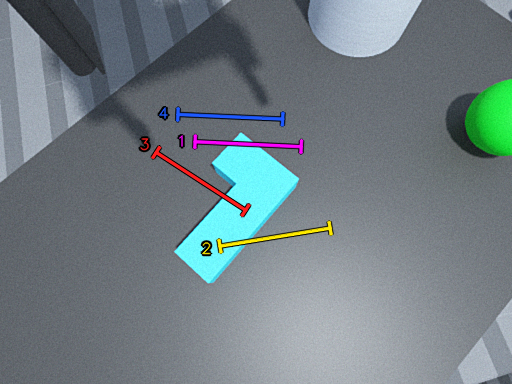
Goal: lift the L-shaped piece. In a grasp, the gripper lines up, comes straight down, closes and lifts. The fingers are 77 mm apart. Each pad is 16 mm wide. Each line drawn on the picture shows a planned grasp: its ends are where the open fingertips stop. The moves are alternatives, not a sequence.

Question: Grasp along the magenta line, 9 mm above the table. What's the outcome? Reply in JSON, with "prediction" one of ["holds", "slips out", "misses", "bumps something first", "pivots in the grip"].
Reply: {"prediction": "slips out"}

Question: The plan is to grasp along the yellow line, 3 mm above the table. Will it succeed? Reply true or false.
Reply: false
